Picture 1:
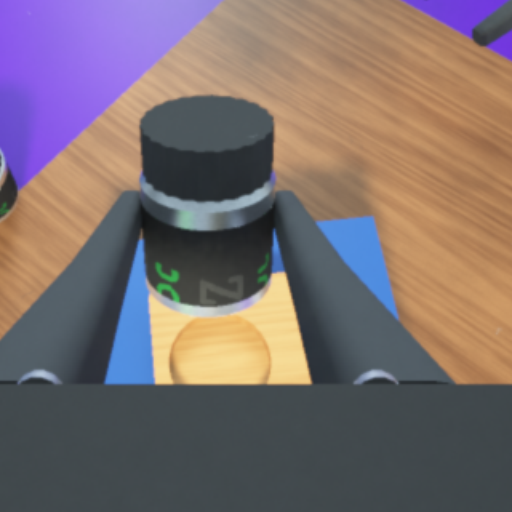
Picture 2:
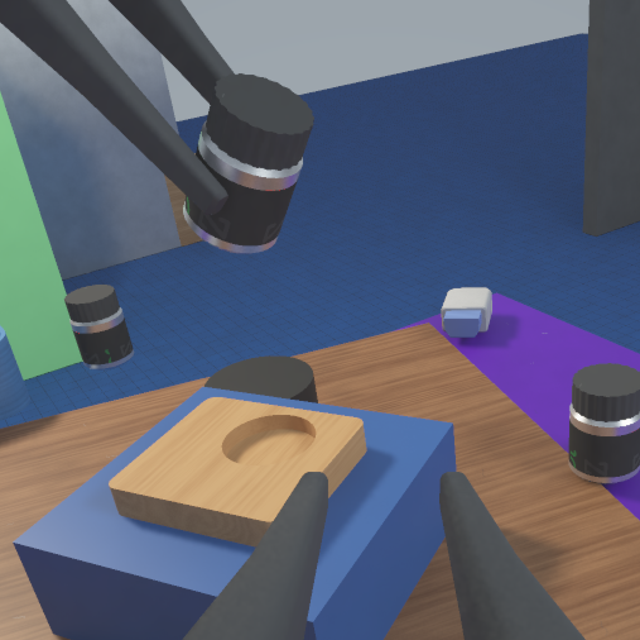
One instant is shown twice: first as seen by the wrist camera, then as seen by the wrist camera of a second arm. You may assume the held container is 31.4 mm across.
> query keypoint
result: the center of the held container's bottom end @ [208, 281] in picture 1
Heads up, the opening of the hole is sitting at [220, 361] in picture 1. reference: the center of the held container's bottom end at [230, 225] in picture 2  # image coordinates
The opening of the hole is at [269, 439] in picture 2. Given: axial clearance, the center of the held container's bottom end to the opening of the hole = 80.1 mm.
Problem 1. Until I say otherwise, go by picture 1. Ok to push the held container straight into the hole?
Not yet. Swing the held container's top 31° toward the bottom of the picture, pivoting on its leading end. Shift the held container 4.1 mm right. Then slide it straight in.
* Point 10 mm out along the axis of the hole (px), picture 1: [220, 353]
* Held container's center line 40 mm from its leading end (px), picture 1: [207, 138]
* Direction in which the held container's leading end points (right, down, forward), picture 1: [0.01, 0.87, 0.49]
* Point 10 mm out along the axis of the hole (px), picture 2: [264, 416]
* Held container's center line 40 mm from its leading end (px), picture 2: [261, 116]
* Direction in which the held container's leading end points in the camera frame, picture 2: [-0.36, 0.61, 0.71]
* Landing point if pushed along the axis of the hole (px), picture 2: [272, 432]
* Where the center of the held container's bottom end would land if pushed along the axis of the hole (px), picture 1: [208, 365]

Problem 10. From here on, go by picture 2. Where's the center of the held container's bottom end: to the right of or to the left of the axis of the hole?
Right

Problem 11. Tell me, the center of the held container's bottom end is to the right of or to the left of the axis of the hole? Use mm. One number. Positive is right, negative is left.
+1.8
